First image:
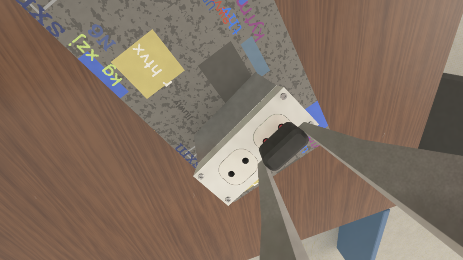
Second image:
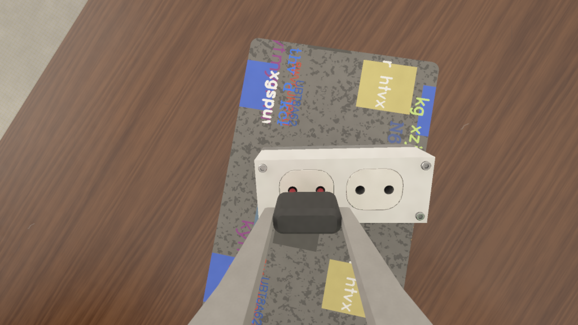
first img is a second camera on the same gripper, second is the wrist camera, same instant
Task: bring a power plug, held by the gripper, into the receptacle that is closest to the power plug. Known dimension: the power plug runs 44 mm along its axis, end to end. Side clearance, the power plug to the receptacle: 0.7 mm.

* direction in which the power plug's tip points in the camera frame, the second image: [0.06, -0.27, 0.96]
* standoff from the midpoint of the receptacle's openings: 0.2 mm
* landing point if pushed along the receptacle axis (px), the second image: [306, 190]
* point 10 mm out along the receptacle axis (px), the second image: [306, 196]
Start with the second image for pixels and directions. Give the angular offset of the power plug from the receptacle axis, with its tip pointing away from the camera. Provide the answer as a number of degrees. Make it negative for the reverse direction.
0
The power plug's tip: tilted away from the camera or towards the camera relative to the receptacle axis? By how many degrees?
0 degrees
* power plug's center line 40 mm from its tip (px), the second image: [306, 219]
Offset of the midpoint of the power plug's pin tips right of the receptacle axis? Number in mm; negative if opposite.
0.0
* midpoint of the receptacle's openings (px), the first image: [273, 134]
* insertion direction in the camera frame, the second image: [0.06, -0.27, 0.96]
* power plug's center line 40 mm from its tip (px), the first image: [284, 149]
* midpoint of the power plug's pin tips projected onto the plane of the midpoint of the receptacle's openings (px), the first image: [273, 134]
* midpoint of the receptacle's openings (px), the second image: [306, 190]
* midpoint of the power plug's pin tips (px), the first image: [273, 134]
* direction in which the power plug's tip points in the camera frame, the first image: [0.00, -0.26, 0.97]
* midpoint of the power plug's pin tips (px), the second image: [306, 191]
